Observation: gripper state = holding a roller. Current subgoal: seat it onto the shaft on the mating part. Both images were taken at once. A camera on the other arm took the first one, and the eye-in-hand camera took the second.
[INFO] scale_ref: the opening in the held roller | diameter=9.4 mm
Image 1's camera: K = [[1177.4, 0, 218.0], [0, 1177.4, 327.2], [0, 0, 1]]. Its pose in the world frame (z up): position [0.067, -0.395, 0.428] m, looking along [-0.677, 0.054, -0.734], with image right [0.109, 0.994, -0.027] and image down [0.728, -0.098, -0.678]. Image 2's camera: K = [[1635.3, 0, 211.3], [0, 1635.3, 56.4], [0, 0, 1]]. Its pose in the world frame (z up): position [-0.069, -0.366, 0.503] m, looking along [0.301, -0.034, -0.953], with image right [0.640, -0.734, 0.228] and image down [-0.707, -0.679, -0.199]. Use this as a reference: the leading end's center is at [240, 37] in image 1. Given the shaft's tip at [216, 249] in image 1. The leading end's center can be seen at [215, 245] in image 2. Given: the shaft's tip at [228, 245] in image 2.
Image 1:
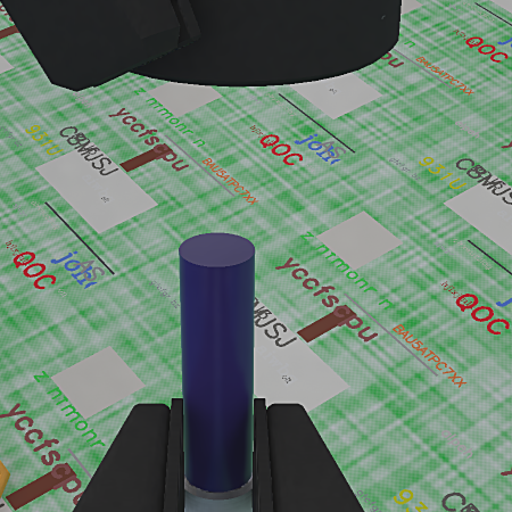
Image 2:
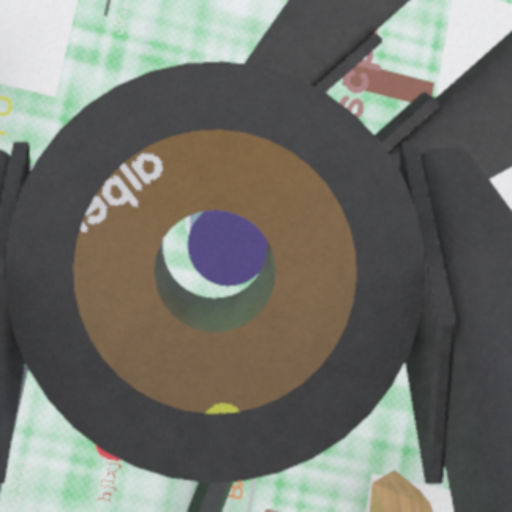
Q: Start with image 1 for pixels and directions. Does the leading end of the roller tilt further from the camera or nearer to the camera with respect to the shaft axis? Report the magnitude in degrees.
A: 0°

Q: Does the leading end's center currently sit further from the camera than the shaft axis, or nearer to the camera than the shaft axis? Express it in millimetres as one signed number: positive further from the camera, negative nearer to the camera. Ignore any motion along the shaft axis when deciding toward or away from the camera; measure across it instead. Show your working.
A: Leading end at [240, 37], shaft at [216, 249]
Gap along the axis ≈ 24.5 mm
Pushed straight on, it lands at [239, 250]
Its miss has a component of 1.4 px nearer to the camera
Scale that way ≈ 3.97 px/mm
Offset = 1.4 / 3.97 = 0.4 mm
Answer: -0.4
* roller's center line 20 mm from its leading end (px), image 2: [215, 268]
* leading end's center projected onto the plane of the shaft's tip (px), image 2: [215, 224]

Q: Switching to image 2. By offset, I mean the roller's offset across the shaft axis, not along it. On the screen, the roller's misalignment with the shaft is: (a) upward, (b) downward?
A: (a) upward
